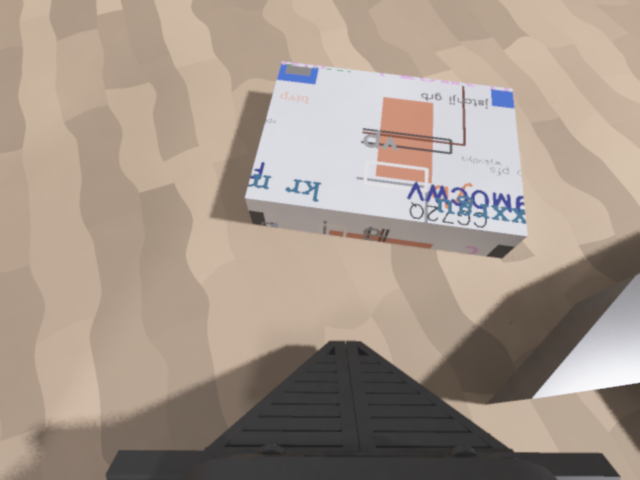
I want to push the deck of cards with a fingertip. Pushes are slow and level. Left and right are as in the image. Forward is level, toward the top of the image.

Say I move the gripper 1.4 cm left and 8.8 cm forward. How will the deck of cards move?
It slides, and turns clockwise by about 35° (seen from above).

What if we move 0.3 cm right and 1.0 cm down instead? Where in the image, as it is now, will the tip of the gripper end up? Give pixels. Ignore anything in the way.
(352, 353)

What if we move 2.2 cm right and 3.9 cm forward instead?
(402, 235)
